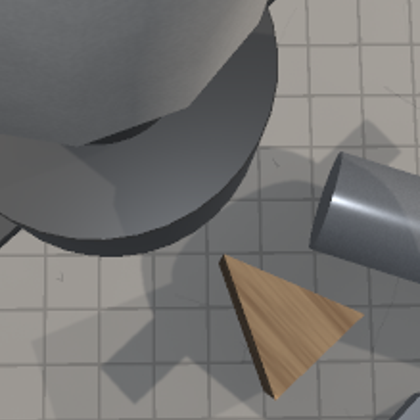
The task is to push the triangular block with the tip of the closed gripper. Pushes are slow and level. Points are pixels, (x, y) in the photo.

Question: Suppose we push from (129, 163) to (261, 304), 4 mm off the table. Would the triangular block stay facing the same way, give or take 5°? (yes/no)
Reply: yes
